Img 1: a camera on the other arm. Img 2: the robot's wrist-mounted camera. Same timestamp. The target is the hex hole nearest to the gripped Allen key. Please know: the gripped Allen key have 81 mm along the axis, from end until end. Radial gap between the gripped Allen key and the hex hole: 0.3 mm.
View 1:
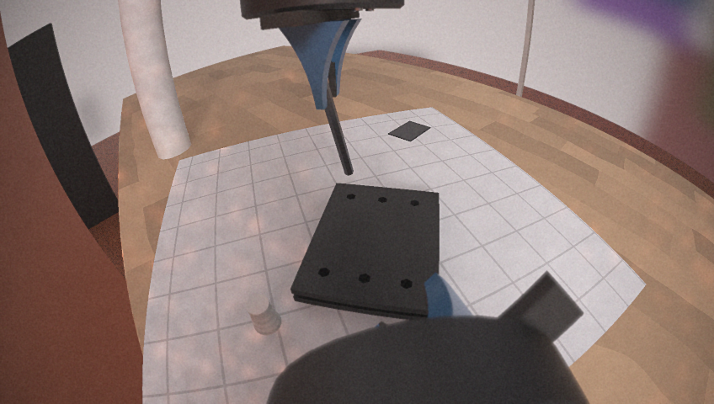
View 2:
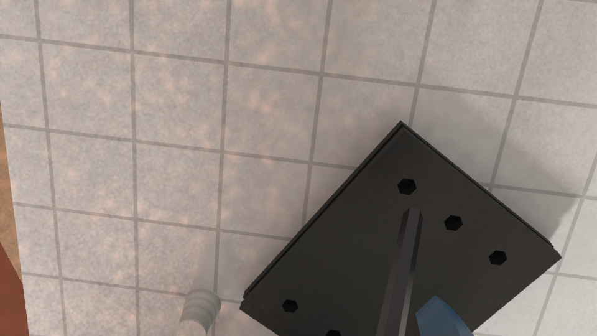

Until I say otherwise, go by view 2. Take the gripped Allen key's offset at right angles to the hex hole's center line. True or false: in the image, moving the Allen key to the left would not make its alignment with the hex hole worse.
False
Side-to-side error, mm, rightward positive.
-0.6 mm
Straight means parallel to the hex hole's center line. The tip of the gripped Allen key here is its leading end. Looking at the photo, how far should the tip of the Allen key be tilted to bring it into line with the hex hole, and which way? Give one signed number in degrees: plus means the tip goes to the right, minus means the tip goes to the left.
-14°
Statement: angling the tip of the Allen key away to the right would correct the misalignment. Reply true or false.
false
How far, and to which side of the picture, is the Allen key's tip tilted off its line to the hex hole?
14° to the right
